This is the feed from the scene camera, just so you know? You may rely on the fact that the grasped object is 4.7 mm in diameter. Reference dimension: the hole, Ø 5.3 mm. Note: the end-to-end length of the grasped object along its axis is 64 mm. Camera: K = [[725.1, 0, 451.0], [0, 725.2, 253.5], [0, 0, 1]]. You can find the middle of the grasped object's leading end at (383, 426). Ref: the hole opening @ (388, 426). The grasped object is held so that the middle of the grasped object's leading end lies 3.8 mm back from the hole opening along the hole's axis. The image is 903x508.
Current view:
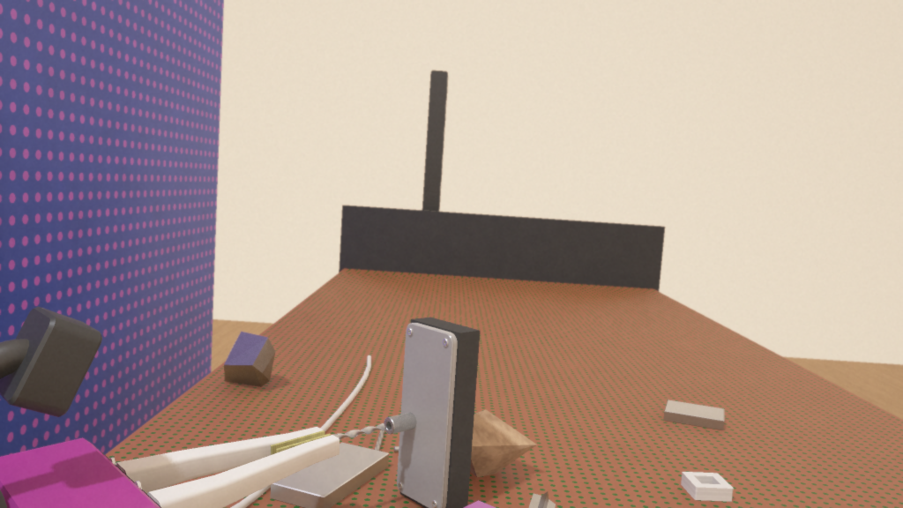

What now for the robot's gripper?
It's lined up and straight, so push it straight in.
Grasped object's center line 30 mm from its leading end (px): (344, 435)
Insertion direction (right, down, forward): [0.73, -0.02, 0.69]
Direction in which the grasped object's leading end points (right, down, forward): [0.73, -0.02, 0.69]
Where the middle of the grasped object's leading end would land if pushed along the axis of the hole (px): (388, 425)
